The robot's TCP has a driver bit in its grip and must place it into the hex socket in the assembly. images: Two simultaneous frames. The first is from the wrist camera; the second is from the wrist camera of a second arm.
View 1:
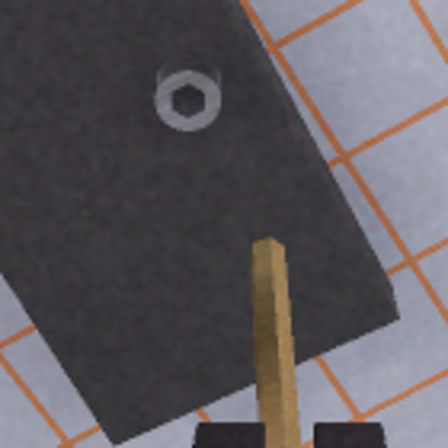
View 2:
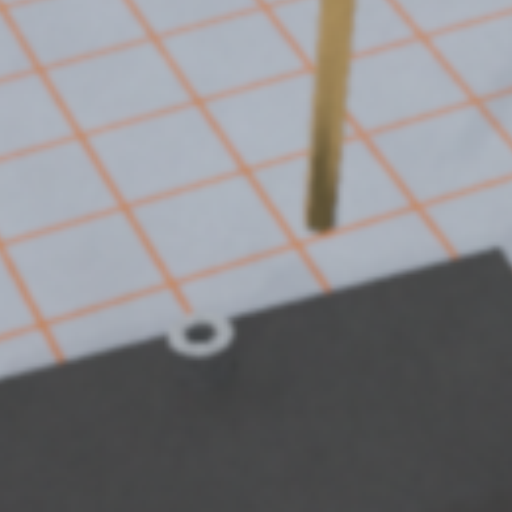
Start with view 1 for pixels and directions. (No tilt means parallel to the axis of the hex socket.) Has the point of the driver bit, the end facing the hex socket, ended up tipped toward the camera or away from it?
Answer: Toward the camera

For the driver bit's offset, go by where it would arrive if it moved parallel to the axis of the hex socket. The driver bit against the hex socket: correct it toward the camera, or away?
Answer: toward the camera

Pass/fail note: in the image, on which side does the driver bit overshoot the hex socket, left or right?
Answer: Right
